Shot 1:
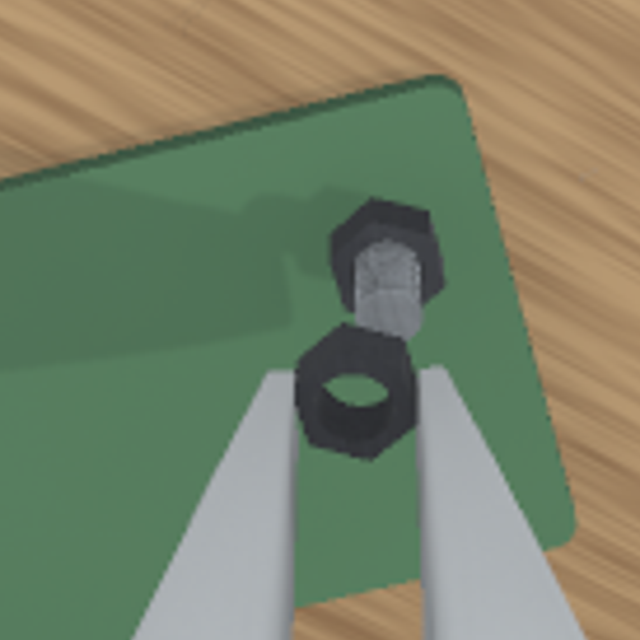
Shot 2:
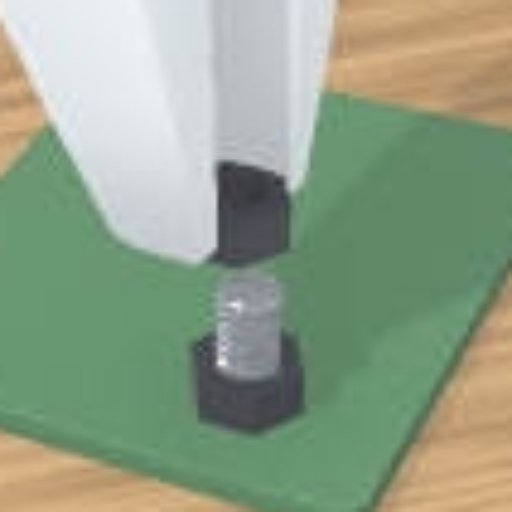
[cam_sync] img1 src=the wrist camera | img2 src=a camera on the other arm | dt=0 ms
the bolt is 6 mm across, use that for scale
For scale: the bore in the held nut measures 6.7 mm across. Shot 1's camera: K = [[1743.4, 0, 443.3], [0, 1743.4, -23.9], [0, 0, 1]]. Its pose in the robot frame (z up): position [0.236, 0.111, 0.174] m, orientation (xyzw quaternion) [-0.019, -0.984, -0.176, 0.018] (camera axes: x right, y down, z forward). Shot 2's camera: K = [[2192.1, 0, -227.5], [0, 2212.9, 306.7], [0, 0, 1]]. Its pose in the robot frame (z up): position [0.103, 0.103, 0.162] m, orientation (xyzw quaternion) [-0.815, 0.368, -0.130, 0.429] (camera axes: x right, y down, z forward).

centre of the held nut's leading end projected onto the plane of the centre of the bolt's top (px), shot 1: (359, 360)
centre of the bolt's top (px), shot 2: (249, 288)
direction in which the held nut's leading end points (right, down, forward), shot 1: [0.04, -0.36, 0.93]
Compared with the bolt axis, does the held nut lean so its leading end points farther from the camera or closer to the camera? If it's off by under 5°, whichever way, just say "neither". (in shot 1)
neither
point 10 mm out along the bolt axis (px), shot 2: (252, 196)
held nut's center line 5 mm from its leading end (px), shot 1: (354, 407)
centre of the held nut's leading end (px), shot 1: (359, 373)
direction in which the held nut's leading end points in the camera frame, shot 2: [0.06, 0.84, 0.54]
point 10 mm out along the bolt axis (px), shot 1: (390, 383)
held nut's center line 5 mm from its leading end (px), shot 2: (233, 191)
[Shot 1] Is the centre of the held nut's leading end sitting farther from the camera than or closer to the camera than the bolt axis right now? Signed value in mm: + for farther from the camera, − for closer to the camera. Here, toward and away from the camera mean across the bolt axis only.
+4.1
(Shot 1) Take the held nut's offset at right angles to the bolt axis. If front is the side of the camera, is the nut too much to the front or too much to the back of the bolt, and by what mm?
Too much to the back, 4.1 mm.
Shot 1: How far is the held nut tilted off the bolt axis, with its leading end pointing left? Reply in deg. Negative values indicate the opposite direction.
-5
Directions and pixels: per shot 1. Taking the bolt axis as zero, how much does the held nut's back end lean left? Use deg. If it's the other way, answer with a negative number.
+5
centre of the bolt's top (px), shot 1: (388, 319)
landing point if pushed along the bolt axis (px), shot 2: (230, 258)
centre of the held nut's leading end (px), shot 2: (230, 239)
